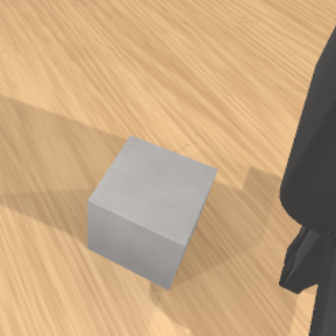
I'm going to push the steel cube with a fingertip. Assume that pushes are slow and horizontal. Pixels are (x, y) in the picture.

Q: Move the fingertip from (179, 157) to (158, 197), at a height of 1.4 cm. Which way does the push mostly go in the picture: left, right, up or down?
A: down

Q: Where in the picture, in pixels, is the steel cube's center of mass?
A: (149, 211)

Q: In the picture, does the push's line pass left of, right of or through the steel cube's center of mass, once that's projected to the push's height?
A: Through it

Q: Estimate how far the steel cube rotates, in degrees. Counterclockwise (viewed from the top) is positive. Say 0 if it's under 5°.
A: 0
